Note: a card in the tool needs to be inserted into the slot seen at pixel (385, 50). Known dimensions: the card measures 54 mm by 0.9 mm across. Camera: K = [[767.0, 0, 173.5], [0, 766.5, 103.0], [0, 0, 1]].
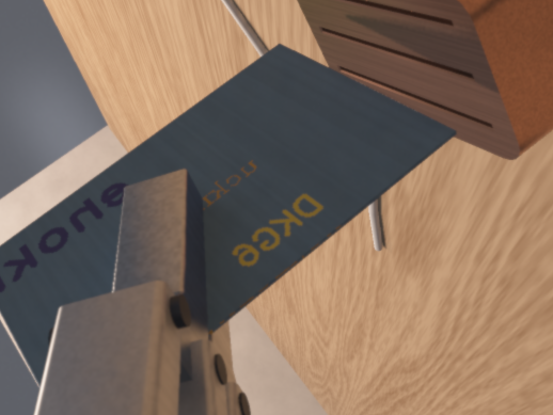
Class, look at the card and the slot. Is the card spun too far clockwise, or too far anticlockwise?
clockwise
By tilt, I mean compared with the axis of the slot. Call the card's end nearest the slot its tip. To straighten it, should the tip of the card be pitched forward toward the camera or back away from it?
The tip should be pitched forward toward the camera.
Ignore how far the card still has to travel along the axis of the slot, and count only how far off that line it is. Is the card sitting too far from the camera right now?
No
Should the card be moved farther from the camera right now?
Yes
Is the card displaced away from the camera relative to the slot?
No
